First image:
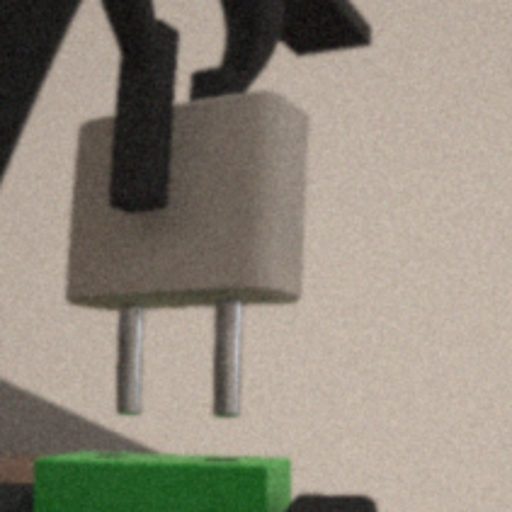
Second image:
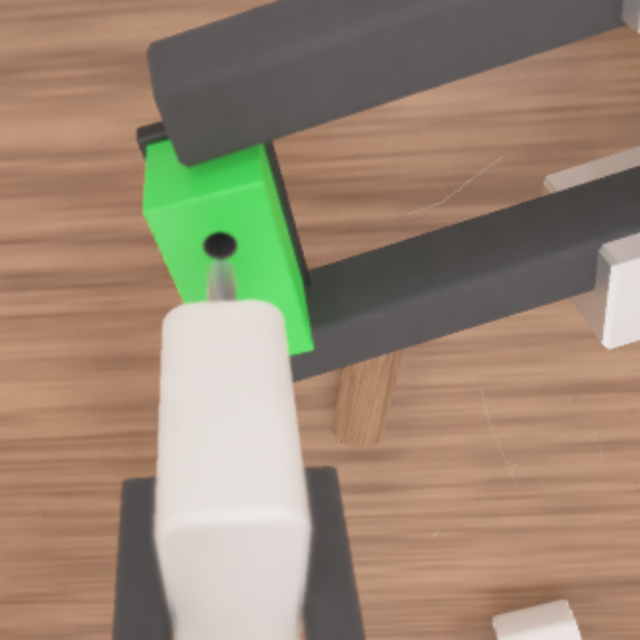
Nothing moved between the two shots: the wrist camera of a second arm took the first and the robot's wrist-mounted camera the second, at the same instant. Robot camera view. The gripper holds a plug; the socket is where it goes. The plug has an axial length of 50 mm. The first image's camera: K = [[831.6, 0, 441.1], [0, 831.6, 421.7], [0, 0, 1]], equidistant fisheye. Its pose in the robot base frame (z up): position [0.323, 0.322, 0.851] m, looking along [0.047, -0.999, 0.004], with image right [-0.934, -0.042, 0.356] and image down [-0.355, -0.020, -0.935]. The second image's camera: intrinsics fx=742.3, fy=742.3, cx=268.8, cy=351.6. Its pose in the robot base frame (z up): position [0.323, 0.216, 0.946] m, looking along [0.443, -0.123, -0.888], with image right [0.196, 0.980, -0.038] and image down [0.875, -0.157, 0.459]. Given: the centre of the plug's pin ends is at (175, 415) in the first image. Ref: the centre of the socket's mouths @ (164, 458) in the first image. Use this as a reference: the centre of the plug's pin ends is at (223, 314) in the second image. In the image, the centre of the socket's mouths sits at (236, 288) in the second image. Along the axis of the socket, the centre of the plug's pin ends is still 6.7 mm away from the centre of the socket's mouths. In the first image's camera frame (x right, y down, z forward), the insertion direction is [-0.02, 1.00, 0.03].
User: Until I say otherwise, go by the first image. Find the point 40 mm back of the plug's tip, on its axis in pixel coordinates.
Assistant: (186, 172)
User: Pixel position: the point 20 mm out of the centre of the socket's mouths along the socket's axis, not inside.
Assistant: (166, 332)
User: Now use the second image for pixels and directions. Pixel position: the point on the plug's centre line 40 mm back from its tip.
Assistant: (233, 535)
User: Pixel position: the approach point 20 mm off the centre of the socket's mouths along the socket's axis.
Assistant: (242, 377)
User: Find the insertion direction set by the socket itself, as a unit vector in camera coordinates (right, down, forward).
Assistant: [-0.07, -0.72, 0.69]
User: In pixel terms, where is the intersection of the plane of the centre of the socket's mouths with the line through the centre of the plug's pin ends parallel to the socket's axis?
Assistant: (221, 287)
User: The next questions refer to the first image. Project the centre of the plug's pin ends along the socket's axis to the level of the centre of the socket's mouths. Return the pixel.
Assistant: (175, 457)
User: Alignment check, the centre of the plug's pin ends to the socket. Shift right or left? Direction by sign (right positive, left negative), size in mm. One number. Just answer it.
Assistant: -1.8
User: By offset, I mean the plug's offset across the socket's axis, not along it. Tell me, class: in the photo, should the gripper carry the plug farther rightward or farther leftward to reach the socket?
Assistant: It should carry it farther leftward.
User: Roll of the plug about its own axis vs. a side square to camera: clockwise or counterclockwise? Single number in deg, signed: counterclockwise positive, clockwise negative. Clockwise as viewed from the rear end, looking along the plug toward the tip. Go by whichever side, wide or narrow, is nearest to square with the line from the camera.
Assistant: -33
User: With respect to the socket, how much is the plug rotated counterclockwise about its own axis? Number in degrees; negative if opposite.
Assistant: -15
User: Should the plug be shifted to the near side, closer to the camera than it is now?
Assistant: Yes
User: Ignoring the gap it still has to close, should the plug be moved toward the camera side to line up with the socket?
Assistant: Yes
